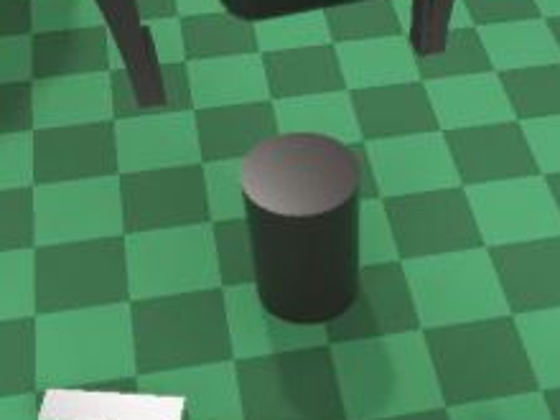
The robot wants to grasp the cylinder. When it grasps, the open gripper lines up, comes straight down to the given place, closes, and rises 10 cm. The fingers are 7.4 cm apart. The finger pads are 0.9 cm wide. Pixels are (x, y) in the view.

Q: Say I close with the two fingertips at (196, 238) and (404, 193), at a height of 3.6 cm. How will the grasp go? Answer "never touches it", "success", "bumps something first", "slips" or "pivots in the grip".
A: success
